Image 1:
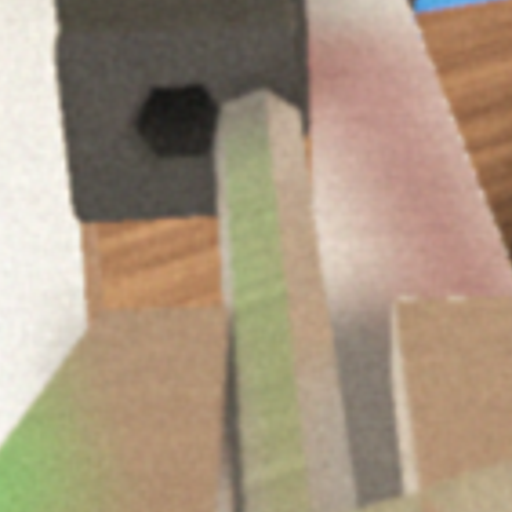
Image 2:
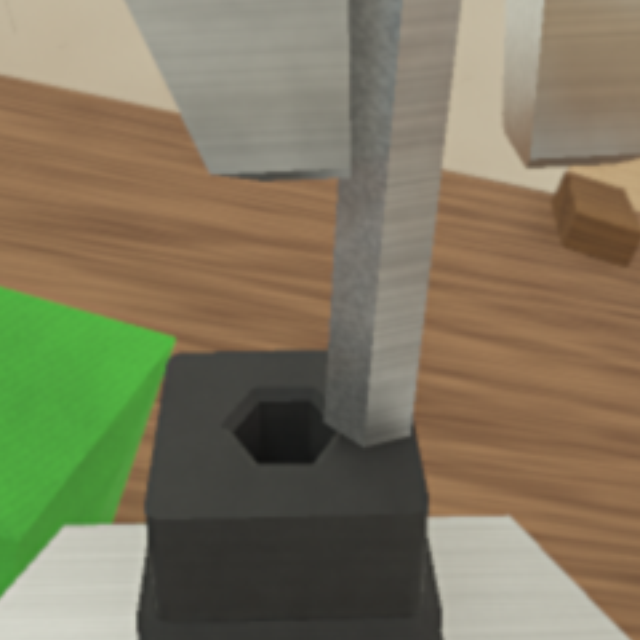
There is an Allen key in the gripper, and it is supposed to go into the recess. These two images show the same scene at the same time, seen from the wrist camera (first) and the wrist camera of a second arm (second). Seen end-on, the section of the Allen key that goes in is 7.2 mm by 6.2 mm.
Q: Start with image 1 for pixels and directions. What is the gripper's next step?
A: Swing the Allen key's back end 2° to the left and 3° toward the viewer, pivoting on its tip. Twist it 18° clockwise, as seen from its back end. Move the Allen key 6 mm to the left and 1 mm away from the viewer. Then guide it straight in.
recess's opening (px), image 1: (179, 127)
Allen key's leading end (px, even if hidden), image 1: (256, 123)
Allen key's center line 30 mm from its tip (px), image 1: (286, 435)
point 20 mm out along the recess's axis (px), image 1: (168, 302)
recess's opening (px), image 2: (285, 423)
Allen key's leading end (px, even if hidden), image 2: (369, 416)
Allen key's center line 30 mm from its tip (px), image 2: (403, 29)
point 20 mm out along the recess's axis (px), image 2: (279, 181)
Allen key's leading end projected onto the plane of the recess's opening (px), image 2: (368, 419)
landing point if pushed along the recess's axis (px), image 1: (256, 120)

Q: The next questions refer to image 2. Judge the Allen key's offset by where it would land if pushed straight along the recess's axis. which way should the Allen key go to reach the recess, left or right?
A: left

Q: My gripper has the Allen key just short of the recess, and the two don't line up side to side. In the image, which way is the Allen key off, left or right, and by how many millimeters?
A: Right, 6 mm
